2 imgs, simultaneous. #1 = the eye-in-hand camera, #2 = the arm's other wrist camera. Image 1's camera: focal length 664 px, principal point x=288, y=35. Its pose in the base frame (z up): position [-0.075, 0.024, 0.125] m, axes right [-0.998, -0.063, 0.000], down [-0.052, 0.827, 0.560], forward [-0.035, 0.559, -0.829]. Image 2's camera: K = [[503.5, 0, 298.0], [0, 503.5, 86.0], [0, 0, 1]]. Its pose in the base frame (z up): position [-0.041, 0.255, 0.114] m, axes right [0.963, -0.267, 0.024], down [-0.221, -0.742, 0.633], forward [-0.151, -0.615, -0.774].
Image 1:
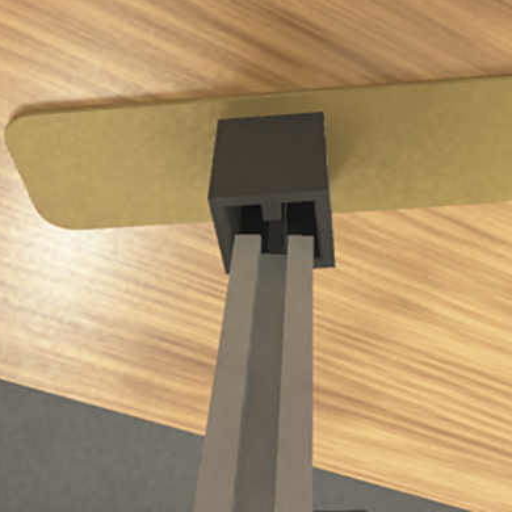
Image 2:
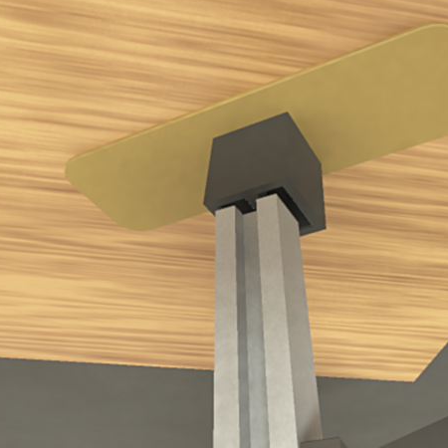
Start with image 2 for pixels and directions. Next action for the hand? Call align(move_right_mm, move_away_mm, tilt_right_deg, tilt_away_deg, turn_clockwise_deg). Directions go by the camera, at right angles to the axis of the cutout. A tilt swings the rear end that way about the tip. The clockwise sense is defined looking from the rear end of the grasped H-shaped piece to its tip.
align(2.3, 5.1, -5, -7, -5)
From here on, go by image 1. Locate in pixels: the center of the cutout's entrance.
x=274, y=234
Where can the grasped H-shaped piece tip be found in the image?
x=275, y=264
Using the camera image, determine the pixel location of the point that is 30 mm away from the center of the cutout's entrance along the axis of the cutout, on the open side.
x=271, y=366
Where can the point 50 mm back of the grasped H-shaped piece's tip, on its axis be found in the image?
x=257, y=506
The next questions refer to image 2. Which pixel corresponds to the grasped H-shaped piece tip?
x=258, y=217
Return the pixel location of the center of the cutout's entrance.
x=266, y=217
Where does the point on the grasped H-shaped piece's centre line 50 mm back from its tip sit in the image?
x=270, y=440
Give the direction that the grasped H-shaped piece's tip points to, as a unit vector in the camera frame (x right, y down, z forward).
[-0.10, -0.72, 0.68]
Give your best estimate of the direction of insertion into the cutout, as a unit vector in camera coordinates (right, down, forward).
[-0.02, -0.63, 0.77]
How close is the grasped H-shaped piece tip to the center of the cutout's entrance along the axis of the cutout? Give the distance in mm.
4 mm
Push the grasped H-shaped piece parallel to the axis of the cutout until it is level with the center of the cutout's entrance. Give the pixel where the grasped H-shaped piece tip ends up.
x=258, y=205
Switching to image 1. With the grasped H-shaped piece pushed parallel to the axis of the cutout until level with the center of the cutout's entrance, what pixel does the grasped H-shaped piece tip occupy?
x=275, y=250
